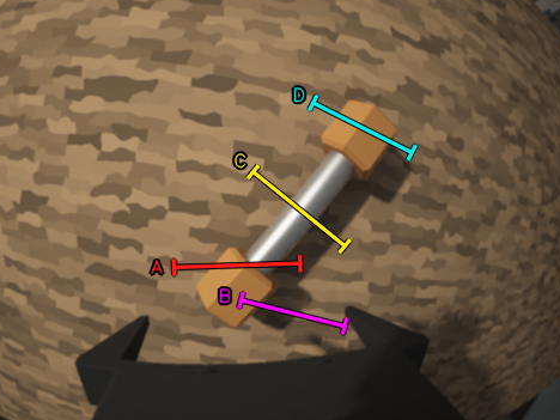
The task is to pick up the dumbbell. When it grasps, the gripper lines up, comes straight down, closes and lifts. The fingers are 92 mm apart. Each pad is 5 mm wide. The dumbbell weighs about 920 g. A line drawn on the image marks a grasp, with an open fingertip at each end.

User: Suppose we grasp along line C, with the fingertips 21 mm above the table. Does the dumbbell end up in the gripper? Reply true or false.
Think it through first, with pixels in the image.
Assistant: Open fingertips: (253, 171) and (344, 245)
Way in: clear.
The fingers overlap it by 12 mm from their tips.
Width at the pads: 23 mm
Once gripped, the pads press on it head-on.
Weight: about 920 g
Center of mass: (301, 213), 2 mm horizontally from the middle of where it's gripped
The pads can hold that.
Answer: true
